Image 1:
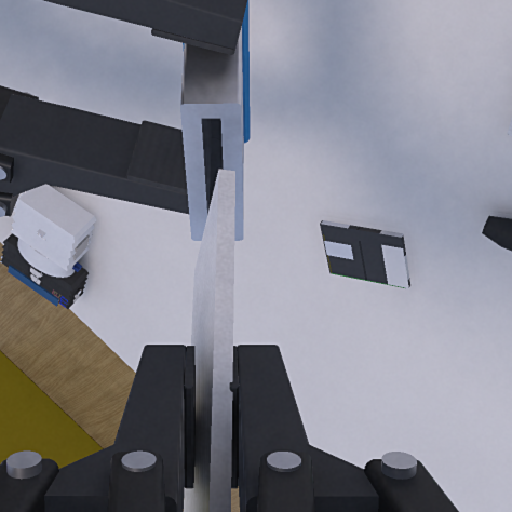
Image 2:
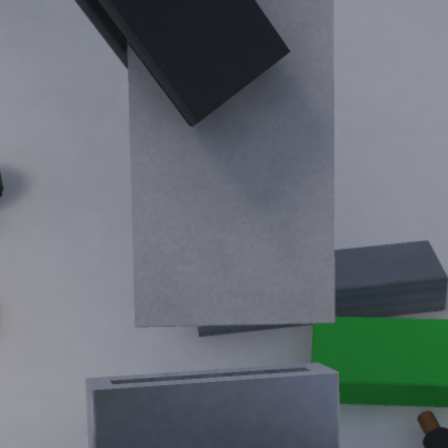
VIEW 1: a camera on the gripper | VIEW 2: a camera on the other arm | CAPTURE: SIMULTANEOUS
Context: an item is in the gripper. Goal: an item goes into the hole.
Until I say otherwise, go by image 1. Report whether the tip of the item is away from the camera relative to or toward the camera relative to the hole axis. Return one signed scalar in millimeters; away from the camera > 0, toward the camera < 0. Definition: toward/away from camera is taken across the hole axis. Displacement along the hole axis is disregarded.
+4.4
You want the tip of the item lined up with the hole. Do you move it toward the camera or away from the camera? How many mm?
toward, 4.4 mm
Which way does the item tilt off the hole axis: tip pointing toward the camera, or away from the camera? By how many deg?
toward, 1 degree
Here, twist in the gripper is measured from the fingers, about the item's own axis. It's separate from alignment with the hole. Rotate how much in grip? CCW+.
+9°
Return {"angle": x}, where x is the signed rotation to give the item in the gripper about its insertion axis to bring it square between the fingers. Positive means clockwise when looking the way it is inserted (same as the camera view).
{"angle": -9}
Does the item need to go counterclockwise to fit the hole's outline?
Yes
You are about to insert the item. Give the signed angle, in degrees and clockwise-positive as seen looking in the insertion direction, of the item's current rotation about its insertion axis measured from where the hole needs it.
+11°
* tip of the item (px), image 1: (213, 223)
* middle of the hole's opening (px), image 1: (214, 177)
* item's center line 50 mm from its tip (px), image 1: (206, 450)
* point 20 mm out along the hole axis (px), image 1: (212, 254)
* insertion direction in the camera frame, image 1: [0.03, -0.76, 0.65]
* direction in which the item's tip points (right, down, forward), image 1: [0.03, -0.77, 0.64]
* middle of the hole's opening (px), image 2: (211, 375)
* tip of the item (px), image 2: (234, 324)
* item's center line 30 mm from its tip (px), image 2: (232, 149)
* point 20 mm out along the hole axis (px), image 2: (208, 260)
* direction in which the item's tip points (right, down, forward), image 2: [0.02, 0.99, 0.12]
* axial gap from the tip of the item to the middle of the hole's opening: 8.8 mm
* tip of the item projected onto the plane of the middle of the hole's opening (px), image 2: (236, 374)
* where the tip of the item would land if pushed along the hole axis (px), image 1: (214, 191)
